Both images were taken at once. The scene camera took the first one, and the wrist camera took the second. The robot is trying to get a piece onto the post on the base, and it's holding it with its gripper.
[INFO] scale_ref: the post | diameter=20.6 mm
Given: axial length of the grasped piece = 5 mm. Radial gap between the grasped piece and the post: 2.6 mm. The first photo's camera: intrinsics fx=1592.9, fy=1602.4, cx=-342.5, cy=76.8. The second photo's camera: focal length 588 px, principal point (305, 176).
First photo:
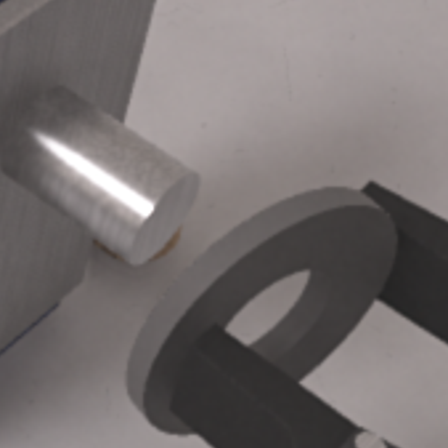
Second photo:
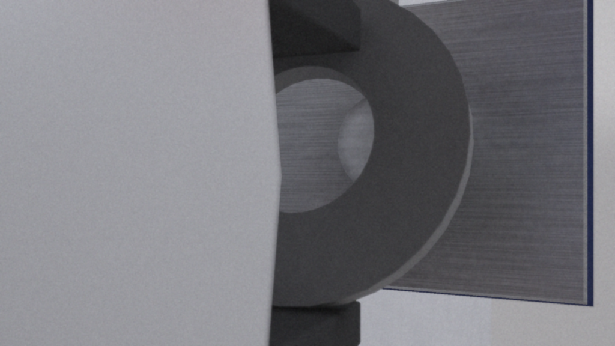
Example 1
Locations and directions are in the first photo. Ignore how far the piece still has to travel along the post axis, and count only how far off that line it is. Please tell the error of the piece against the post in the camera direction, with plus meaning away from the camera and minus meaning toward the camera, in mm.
+6.9 mm

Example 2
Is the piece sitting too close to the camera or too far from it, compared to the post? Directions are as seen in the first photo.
Too far

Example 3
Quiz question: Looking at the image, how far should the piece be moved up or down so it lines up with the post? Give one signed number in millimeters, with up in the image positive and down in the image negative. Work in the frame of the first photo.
+4.0 mm

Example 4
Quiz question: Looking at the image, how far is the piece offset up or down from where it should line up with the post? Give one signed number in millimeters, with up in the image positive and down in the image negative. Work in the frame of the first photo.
-4.0 mm

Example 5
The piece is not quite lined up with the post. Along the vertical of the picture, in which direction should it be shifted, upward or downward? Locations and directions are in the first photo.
Upward

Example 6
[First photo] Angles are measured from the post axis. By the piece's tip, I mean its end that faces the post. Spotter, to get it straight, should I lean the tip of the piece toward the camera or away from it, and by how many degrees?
Toward the camera, 13°

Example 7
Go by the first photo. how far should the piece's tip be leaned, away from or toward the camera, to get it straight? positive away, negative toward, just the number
-13°

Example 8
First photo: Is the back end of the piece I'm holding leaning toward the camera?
Yes.

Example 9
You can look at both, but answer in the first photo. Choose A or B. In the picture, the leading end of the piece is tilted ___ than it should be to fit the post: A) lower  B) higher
B

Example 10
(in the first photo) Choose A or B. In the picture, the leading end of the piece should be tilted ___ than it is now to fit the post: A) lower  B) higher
A
